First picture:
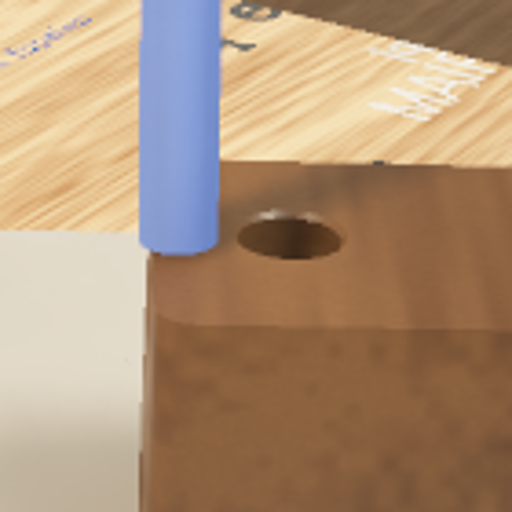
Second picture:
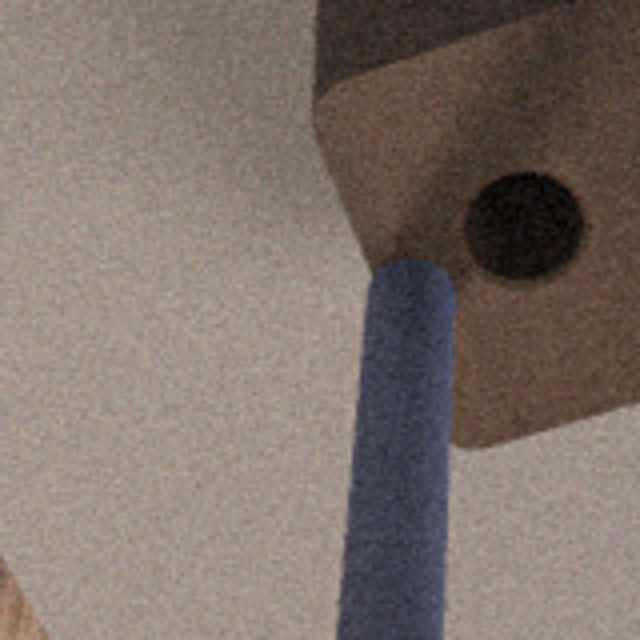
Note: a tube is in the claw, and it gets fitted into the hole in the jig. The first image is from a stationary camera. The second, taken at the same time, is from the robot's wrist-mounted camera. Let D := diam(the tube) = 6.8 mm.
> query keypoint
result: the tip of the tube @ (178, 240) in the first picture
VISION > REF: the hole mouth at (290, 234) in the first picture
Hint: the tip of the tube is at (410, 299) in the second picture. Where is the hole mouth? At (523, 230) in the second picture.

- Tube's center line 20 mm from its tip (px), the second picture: (402, 438)
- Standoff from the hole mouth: 0.4 mm
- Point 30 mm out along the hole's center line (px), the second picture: (545, 464)
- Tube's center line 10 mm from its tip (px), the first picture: (179, 129)
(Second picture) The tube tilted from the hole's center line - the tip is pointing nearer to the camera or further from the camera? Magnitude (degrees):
3° further
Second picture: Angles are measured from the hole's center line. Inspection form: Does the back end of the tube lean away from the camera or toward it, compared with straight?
The back end leans 3° toward the camera.
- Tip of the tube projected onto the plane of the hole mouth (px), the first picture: (177, 244)
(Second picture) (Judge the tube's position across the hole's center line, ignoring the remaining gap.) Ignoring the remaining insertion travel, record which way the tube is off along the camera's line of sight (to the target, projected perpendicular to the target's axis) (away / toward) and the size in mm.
Away, 4.9 mm
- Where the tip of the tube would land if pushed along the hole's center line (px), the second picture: (410, 296)
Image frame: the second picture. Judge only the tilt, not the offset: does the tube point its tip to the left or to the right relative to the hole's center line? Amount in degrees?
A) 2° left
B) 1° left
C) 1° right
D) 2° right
D
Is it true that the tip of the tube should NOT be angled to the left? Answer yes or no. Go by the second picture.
no
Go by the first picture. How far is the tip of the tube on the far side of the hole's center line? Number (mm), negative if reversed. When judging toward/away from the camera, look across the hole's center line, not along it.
-2.9
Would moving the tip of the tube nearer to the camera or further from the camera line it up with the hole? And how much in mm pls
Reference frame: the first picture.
2.9 mm further
